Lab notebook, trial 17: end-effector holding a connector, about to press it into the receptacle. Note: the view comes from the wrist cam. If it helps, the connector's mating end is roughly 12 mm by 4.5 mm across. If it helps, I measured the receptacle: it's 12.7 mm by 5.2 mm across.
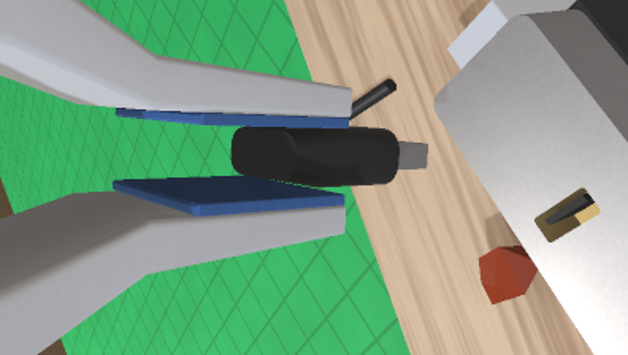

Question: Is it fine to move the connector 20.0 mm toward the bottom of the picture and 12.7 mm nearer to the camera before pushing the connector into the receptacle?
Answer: No. Tilt the connector's back end 8 degrees toward the bottom of the picture and 9 degrees further from the camera, pivoting on its tip. Roll it 38 degrees anticlockwise, as seen from its back end. Then make that move, and guide it straight in.

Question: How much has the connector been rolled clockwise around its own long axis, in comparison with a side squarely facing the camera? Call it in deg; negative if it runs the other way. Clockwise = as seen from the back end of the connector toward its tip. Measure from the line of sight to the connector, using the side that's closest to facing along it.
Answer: +5
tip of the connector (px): (401, 153)
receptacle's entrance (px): (565, 215)
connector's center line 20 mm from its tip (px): (324, 153)
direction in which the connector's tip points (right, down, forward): [0.74, 0.02, 0.67]
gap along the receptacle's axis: 20.7 mm
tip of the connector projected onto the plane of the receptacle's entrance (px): (472, 134)
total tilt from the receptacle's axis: 12 degrees
